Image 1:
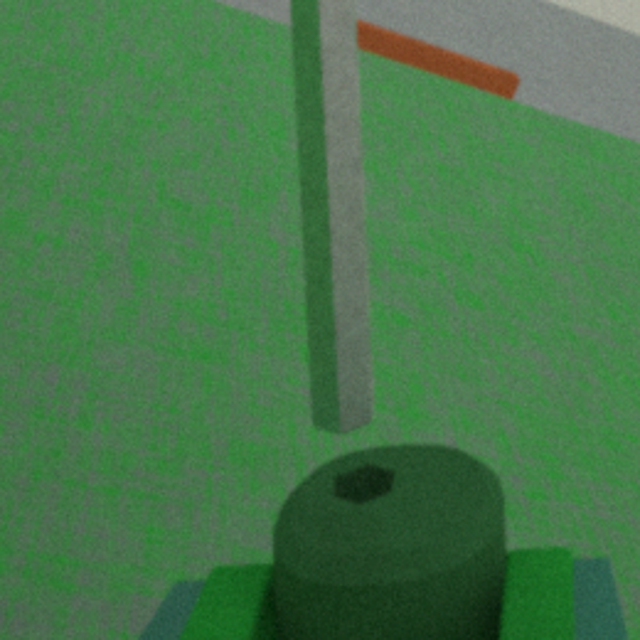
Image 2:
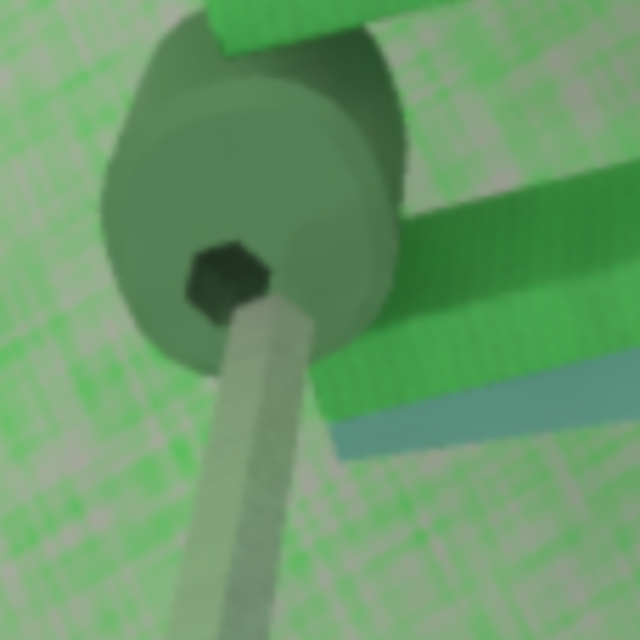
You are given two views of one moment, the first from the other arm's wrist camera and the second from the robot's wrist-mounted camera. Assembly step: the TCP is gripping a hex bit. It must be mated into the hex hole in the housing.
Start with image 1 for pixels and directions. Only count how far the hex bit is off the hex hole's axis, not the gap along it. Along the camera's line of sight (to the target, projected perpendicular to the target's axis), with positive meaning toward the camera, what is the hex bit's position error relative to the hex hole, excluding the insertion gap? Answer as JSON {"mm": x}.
{"mm": 3.3}
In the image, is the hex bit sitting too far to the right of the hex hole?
No
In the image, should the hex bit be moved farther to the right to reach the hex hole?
Yes
